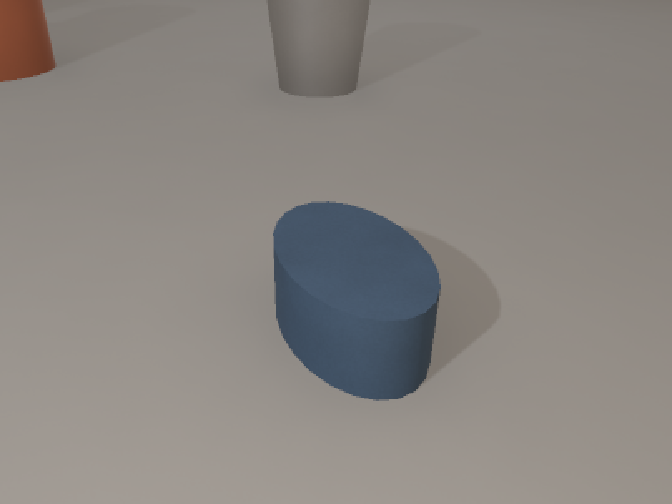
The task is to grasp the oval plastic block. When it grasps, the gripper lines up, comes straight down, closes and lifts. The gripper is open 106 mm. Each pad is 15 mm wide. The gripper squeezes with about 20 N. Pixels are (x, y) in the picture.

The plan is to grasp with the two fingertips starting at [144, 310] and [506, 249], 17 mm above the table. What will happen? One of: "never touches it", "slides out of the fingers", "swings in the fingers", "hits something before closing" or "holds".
holds
